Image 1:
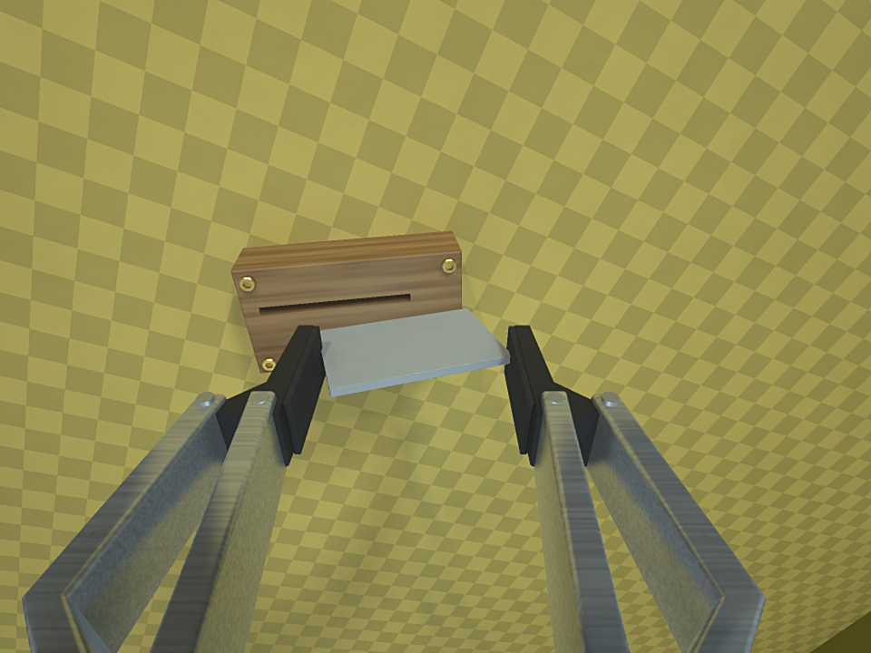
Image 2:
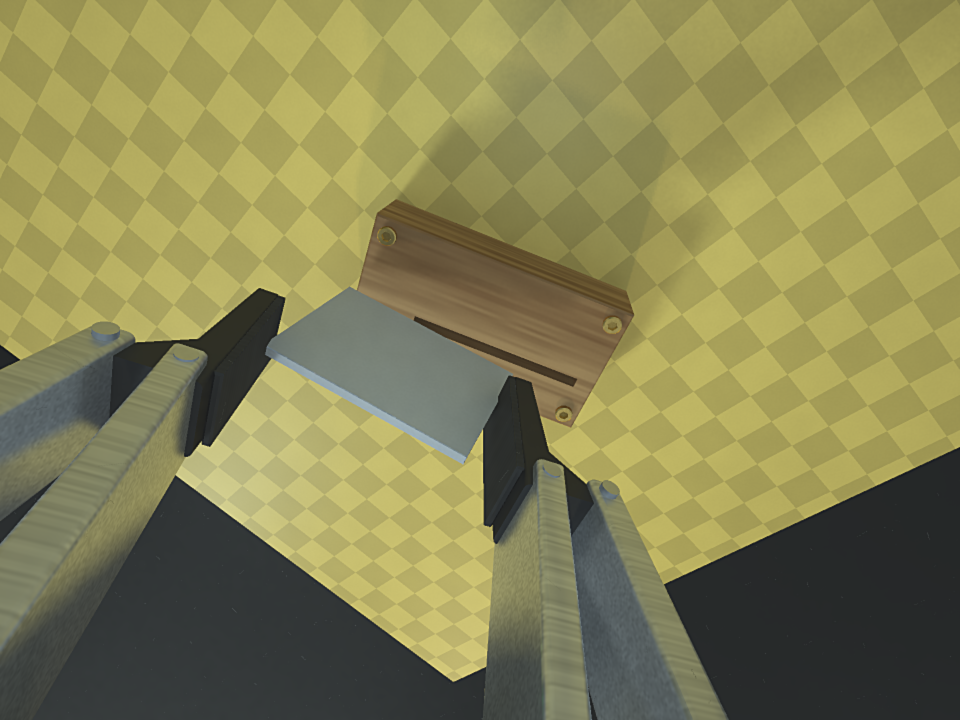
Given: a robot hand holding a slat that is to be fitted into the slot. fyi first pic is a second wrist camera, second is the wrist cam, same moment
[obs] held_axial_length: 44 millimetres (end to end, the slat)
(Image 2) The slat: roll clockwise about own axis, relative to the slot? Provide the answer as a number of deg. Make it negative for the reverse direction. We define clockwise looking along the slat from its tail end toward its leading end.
+2
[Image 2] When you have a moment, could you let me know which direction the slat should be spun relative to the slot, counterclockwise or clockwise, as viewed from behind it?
Counterclockwise
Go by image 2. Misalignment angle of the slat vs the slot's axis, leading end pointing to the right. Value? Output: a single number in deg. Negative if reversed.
+10
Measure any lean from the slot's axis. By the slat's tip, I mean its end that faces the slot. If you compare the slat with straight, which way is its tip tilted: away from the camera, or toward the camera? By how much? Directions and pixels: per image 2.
Toward the camera, 6 degrees
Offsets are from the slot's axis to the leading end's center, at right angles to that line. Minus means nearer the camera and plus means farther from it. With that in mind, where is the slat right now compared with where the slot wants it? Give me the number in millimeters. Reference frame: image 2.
-4.8 mm
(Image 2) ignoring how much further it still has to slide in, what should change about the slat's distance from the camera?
make it farther
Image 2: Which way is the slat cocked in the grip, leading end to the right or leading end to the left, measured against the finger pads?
Right
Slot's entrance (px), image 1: (336, 304)
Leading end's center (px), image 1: (395, 322)
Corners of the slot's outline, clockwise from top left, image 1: (258, 307), (410, 293), (410, 301), (260, 315)
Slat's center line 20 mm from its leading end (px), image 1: (407, 344)
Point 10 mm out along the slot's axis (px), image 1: (335, 316)
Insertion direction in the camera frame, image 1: [-0.13, -0.52, 0.84]
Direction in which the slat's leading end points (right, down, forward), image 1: [-0.30, -0.40, 0.86]
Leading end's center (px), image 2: (429, 333)
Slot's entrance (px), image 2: (495, 352)
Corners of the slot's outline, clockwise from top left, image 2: (414, 316), (577, 379), (573, 387), (412, 324)
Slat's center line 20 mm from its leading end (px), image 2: (402, 361)
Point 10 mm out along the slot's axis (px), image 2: (492, 365)
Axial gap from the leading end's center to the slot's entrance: 12.5 mm
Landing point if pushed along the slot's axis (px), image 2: (436, 318)
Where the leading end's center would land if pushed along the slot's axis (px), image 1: (393, 307)
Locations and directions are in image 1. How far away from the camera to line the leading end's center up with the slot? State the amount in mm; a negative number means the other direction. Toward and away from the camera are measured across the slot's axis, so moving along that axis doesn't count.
-1.8
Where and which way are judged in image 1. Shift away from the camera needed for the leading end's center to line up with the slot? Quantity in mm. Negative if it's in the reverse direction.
-1.8
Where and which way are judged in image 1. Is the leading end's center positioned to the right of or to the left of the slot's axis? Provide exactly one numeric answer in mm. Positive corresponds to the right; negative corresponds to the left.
+24.0
